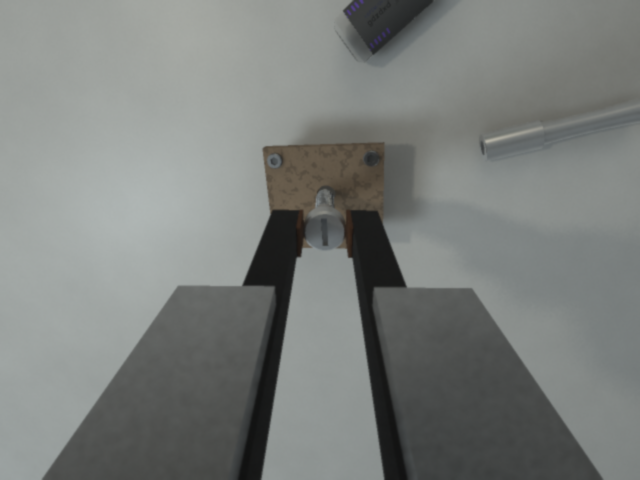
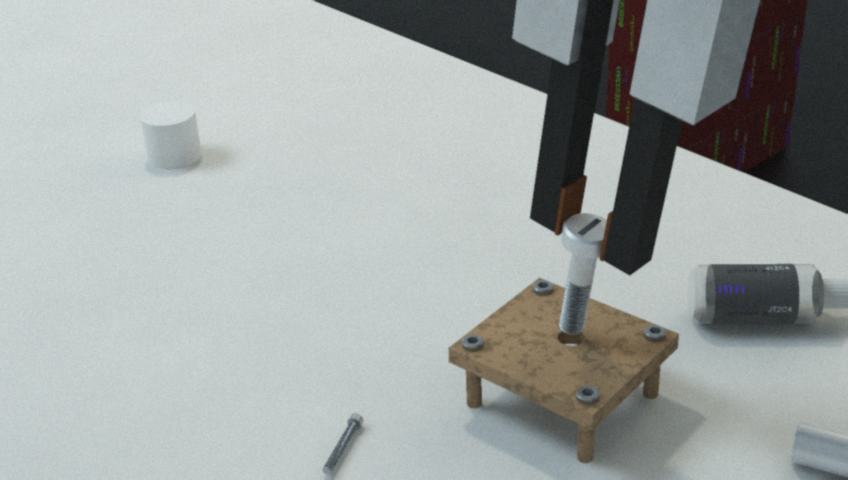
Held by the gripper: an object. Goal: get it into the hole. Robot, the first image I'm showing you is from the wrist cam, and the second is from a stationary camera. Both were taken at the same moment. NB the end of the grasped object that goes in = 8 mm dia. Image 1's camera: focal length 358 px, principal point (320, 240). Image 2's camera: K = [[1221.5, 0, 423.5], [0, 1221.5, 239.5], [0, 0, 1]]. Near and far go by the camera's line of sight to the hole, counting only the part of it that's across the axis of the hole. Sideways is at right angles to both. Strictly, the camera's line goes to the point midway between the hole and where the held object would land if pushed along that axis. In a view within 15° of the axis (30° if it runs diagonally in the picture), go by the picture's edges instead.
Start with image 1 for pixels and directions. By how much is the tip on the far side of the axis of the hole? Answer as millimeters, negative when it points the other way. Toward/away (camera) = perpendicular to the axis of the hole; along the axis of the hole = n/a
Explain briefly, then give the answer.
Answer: Image 1: tip at (324, 197), hole at (326, 194)
Image 2: tip at (571, 327), hole at (571, 337)
Let g be the gap along the axis, d the offset away from image 1's camera, and s the offset to the right in image 1
s ≈ 0.0 mm
In image 1 it looks 1.4 mm out along the axis: 0.33 g + 0.94 d = 1.4
In image 2 it looks 3.2 mm out along the axis: 0.8 g - 0.3 d - 0.51 s = 3.2
Solving: g = 4.0 mm, d = 0.1 mm
Answer: 0.1

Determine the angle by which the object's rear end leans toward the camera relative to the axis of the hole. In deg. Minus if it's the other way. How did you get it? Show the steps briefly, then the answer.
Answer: Tip at (324, 197)
30 mm back along its center line: (324, 222)
If it were straight, that would be at (313, 222)
The difference has a component of 4.2 px toward the camera
At about 2.47 px/mm, that's 4.2 / 2.47 = 1.7 mm
Its rear end leans asin(1.7 / 30) = 3° that way, so its tip points away from the camera
Answer: 3

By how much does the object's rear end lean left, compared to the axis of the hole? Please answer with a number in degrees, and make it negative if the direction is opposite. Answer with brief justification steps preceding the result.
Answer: Tip at (324, 197)
30 mm back along its center line: (324, 222)
If it were straight, that would be at (313, 222)
The difference has a component of 10.2 px right
At about 2.7 px/mm, that's 10.2 / 2.7 = 3.8 mm
Its rear end leans asin(3.8 / 30) = 7° that way, so its tip points left
Answer: -7
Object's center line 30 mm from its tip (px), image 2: (585, 251)
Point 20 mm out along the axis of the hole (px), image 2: (572, 284)
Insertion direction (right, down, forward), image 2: [0.04, 0.85, 0.53]
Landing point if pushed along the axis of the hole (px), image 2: (571, 337)
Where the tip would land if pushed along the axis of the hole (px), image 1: (326, 194)
